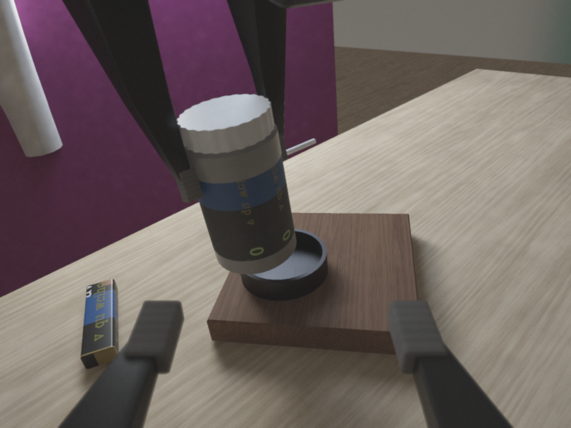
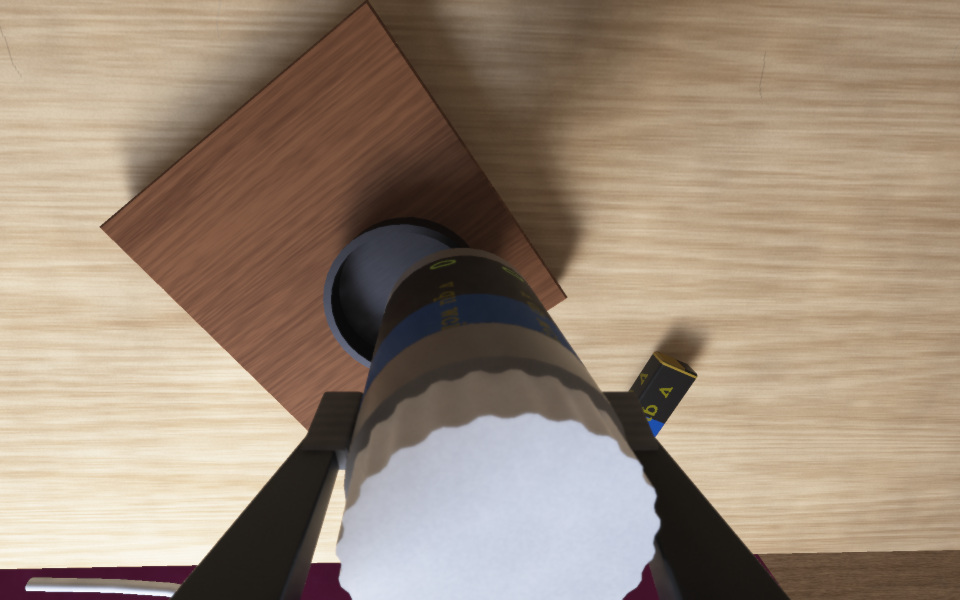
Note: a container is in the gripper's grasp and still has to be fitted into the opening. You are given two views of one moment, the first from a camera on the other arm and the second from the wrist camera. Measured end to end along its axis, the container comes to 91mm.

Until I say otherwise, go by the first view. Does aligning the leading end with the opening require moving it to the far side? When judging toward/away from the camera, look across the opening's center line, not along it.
Yes

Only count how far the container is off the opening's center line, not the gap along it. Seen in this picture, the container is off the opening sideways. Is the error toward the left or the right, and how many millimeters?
Toward the left, 16 mm

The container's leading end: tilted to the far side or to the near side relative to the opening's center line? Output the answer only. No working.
Far side

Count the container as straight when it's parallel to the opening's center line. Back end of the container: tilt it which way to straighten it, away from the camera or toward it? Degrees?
Away from the camera, 2.5°

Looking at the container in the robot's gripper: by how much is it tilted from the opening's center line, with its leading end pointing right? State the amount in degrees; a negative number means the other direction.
2.9

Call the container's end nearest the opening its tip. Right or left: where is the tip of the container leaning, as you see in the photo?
right

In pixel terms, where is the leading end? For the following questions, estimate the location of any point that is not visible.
[256, 248]

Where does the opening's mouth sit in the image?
[282, 253]

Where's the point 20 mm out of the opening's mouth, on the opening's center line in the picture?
[278, 228]

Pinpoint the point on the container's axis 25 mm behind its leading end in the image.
[249, 216]

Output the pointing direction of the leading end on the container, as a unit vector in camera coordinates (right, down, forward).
[0.15, 0.82, 0.55]

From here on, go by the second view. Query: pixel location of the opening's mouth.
[406, 305]

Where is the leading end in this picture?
[461, 320]

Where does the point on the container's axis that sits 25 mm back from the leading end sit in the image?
[467, 353]

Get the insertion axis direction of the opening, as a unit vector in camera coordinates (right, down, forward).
[-0.04, -0.34, 0.94]

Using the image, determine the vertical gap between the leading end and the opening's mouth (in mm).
15

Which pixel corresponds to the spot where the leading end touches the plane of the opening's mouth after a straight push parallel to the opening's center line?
[461, 304]

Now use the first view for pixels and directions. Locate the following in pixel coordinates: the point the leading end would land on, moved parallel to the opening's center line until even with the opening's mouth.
[260, 268]

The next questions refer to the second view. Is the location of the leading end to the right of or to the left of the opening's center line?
Right

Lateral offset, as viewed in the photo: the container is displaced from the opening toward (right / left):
Right
